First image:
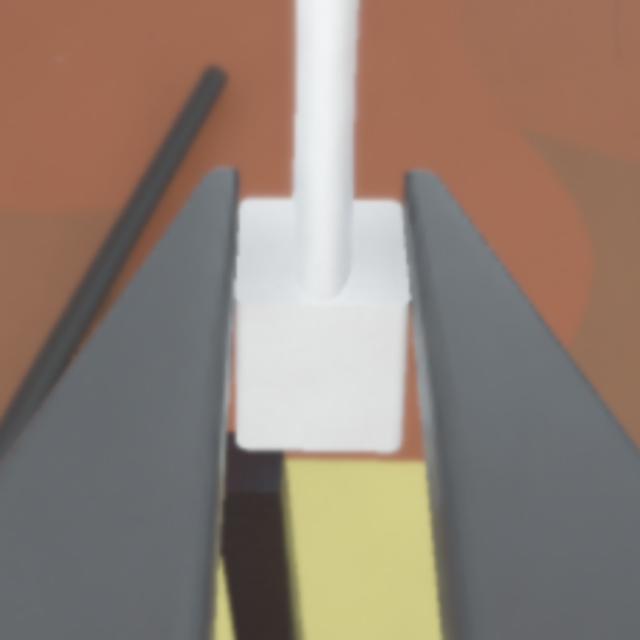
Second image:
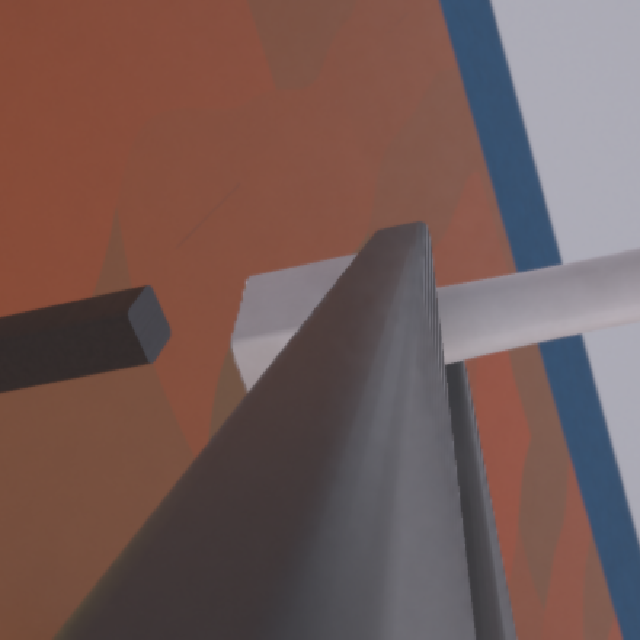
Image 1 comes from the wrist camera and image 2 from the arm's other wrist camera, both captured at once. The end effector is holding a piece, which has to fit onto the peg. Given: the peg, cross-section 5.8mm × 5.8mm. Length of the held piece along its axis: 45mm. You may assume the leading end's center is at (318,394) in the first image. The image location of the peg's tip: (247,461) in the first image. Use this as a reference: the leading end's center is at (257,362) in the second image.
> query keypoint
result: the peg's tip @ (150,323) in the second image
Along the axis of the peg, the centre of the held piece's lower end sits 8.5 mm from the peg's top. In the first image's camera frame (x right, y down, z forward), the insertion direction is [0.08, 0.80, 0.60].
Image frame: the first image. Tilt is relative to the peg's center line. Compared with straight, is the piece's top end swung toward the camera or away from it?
The top end is swung away from the camera.
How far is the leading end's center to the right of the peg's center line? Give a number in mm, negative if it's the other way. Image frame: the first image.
6.1
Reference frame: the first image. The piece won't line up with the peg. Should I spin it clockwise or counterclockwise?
Spin it 3° clockwise.
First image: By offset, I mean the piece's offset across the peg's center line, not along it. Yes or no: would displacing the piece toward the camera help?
No
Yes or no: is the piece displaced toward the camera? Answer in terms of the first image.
Yes
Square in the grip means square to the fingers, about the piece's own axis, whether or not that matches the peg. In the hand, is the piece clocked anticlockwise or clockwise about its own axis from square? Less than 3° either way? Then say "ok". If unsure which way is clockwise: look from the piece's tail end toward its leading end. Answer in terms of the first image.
ok
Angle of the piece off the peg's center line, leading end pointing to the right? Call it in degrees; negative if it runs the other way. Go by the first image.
-5
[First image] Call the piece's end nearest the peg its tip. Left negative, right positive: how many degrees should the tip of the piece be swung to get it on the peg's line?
5°
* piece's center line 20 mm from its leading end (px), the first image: (323,181)
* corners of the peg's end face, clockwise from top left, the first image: (215,431), (285,432), (280,493), (208,491)
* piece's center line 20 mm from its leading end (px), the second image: (469,318)
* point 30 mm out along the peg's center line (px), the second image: (461,259)
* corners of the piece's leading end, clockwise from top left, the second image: (246,273), (284,376), (269,456), (227,345)
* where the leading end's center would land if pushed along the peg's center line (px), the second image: (175,378)
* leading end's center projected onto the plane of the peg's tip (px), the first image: (323,463)
